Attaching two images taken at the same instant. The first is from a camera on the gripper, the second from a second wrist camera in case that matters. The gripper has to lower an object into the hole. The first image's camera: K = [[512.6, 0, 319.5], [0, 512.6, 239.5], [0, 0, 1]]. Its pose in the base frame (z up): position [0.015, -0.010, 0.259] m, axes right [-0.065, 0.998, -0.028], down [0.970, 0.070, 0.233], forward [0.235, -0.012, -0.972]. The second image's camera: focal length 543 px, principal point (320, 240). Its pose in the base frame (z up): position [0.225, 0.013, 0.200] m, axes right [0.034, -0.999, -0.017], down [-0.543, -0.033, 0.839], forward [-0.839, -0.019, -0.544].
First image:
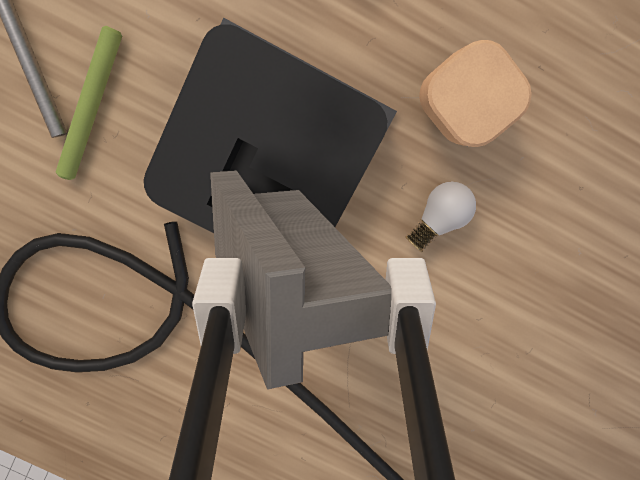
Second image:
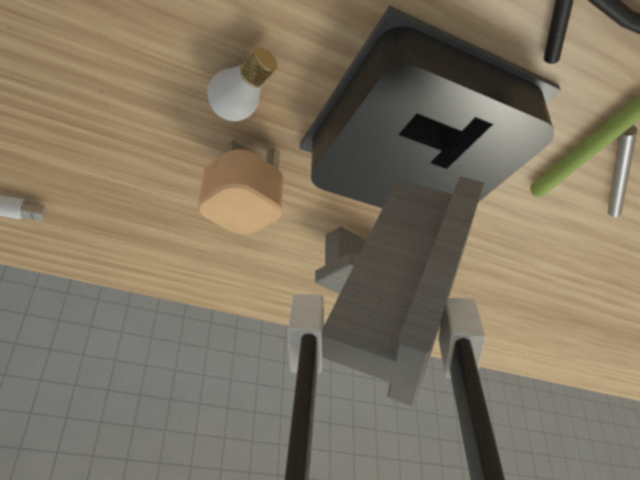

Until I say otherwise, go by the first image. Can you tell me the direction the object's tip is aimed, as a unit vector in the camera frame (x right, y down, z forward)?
[-0.34, -0.40, 0.85]
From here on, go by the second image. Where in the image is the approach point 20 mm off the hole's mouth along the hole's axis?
(443, 170)
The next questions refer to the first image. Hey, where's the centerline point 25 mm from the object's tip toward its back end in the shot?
(273, 236)
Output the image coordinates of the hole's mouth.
(255, 188)
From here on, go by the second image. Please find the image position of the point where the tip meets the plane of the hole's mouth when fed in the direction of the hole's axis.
(426, 131)
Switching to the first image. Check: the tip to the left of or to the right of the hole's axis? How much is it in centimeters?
Right, 0.61 cm
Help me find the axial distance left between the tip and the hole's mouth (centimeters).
3.89 cm
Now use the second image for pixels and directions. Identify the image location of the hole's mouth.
(438, 136)
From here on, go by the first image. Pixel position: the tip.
(256, 210)
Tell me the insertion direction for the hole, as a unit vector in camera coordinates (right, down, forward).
[0.03, -0.23, 0.97]
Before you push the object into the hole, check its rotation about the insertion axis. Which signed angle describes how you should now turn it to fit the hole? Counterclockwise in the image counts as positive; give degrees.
-27.3°
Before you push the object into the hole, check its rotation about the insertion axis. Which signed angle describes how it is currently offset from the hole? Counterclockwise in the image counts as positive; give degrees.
+27.3°
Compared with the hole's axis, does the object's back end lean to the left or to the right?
Right
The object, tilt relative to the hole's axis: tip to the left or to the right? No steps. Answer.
Left
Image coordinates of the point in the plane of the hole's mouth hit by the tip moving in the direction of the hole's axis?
(269, 195)
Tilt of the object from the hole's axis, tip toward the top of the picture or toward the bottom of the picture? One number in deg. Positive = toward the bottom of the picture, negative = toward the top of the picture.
-10.8
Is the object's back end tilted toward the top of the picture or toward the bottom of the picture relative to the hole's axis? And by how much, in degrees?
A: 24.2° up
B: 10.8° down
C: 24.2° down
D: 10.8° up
B
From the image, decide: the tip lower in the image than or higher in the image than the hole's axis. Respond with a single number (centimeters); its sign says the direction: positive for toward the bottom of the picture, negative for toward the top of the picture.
+0.30
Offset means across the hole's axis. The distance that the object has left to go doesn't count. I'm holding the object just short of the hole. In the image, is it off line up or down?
down
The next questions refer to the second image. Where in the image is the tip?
(434, 202)
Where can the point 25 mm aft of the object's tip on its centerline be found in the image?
(417, 243)
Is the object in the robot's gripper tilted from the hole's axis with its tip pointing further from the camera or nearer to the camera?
Further
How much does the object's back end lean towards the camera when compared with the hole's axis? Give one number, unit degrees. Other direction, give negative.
+16.2
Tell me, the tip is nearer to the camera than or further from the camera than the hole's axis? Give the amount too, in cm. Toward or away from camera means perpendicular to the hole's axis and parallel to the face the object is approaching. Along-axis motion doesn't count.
Nearer, 0.43 cm
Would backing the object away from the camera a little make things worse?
No
